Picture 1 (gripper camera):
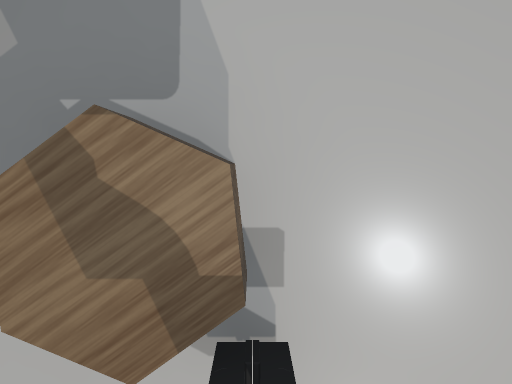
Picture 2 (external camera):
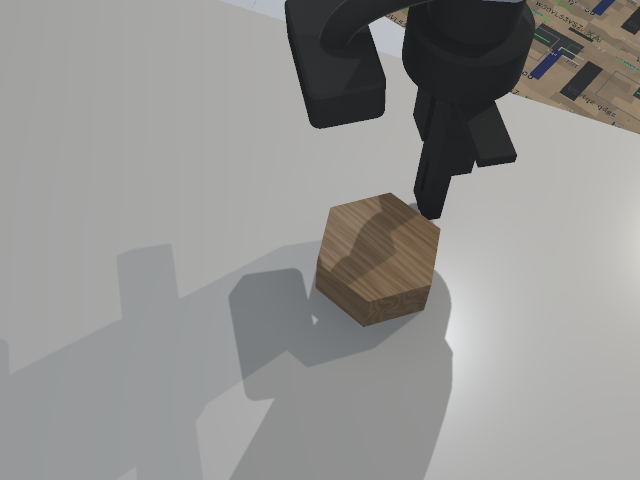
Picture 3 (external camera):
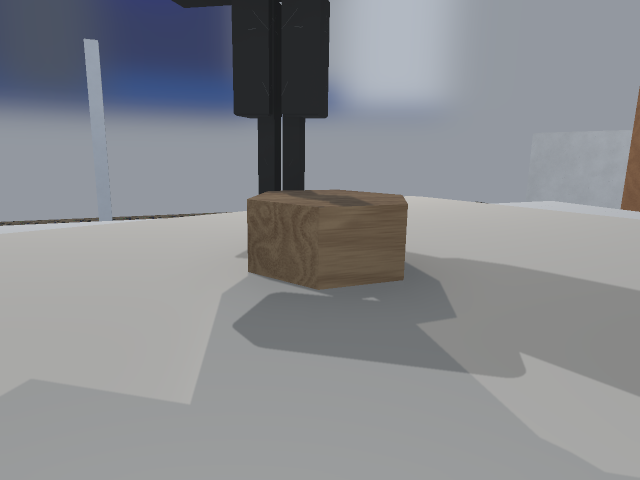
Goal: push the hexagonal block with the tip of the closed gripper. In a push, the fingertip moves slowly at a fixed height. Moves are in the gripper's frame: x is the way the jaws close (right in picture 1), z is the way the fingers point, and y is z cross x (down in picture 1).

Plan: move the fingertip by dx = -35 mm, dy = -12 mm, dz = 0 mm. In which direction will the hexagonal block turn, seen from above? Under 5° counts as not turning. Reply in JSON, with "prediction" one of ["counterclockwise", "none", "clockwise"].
{"prediction": "clockwise"}

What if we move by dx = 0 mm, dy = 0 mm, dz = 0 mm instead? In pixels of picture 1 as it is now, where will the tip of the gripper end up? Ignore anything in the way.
(252, 354)
